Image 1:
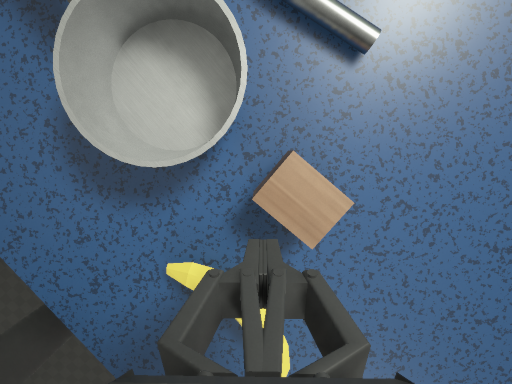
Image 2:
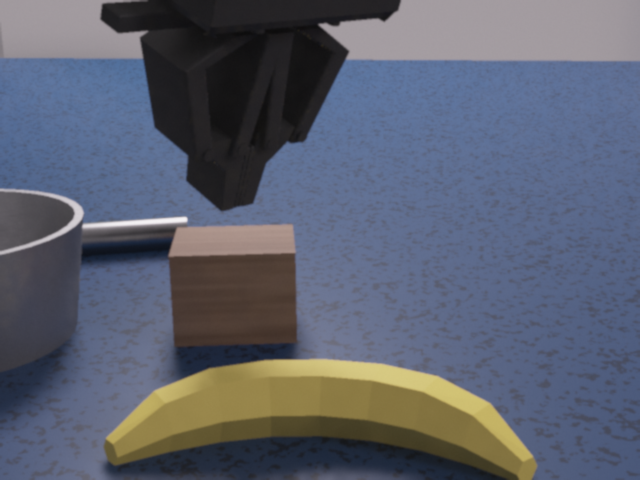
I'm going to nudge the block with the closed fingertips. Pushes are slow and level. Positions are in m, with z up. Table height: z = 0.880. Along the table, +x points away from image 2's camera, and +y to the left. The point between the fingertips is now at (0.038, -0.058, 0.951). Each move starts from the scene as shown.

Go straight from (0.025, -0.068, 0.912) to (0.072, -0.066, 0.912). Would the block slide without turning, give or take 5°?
No.

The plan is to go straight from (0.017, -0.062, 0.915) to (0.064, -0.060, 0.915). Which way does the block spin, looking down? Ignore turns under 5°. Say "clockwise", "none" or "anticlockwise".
none

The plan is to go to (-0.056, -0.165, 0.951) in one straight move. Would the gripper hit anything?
No

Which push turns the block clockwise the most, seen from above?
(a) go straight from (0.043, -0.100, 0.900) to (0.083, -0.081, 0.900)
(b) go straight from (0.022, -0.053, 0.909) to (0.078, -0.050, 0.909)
(b)
